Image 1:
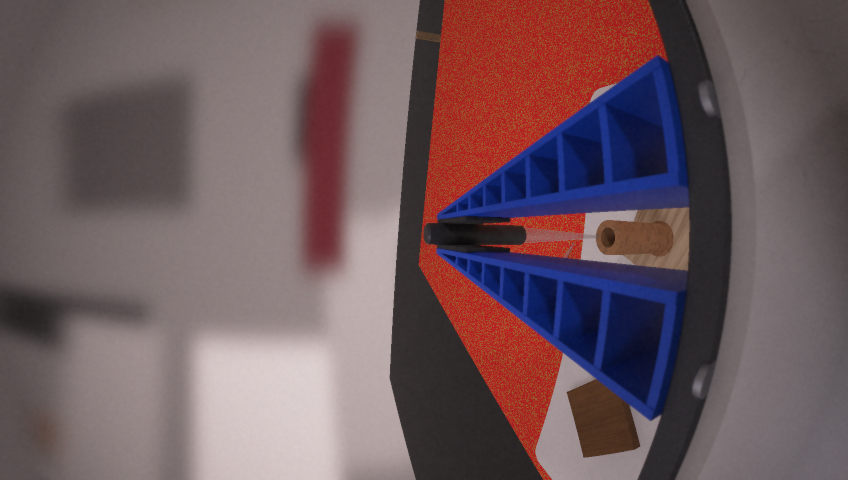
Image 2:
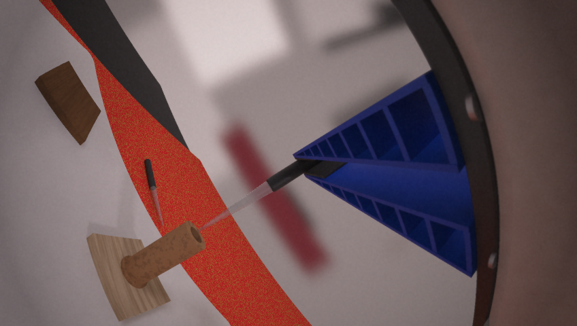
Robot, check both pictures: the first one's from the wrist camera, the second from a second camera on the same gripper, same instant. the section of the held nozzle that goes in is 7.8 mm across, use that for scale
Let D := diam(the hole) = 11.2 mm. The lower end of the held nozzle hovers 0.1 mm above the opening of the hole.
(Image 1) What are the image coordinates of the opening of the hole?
[607, 237]
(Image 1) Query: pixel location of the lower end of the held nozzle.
[597, 236]
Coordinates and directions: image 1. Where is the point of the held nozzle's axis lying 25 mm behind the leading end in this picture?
[566, 236]
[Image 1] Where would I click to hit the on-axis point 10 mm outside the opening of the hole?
[596, 237]
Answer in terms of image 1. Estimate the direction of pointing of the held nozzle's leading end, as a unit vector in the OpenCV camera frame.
[0.97, 0.01, 0.26]
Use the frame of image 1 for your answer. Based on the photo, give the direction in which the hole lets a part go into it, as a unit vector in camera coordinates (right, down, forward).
[0.97, 0.01, 0.26]
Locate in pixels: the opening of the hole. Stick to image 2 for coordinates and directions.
[196, 234]
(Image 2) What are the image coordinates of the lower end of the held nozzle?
[198, 230]
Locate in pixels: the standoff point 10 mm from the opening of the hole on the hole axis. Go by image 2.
[209, 226]
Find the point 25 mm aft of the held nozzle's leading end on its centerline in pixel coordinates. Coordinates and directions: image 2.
[230, 210]
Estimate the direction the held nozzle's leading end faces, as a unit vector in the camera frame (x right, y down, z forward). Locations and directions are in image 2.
[-0.83, 0.52, -0.21]
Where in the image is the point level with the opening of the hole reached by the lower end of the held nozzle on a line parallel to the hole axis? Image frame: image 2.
[198, 230]
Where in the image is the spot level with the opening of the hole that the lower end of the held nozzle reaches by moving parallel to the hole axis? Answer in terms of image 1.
[597, 236]
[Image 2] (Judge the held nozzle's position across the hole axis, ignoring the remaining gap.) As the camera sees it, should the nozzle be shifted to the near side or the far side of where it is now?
the near side
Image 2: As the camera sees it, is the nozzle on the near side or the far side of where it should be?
the far side
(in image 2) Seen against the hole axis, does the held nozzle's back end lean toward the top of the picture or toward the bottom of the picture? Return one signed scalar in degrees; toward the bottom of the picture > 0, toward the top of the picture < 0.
0
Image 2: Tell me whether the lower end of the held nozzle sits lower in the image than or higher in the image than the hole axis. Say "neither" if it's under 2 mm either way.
neither
